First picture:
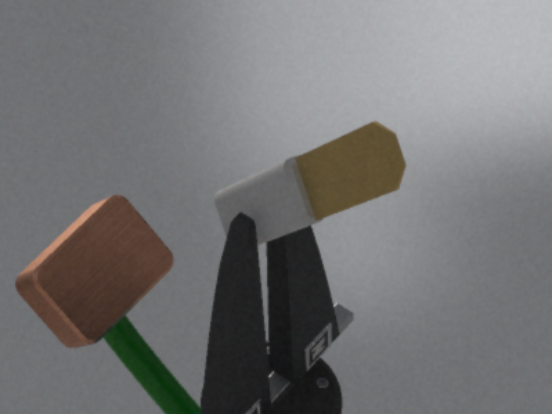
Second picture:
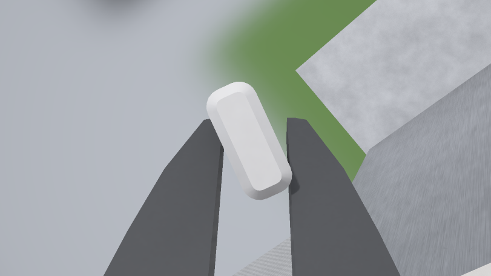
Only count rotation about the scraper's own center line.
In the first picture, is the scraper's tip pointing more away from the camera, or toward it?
toward
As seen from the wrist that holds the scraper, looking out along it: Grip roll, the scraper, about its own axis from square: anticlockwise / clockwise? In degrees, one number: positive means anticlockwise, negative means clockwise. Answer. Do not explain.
+25
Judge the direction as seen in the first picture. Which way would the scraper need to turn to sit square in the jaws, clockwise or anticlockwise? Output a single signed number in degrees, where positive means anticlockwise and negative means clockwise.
+25
